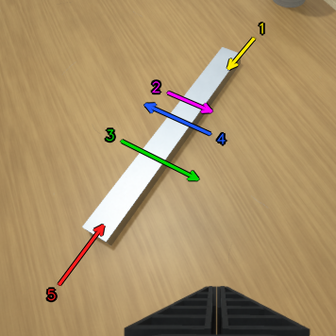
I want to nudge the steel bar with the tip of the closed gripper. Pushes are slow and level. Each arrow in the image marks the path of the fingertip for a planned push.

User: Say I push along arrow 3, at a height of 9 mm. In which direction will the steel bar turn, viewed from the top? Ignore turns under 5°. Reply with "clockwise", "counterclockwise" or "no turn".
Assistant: counterclockwise
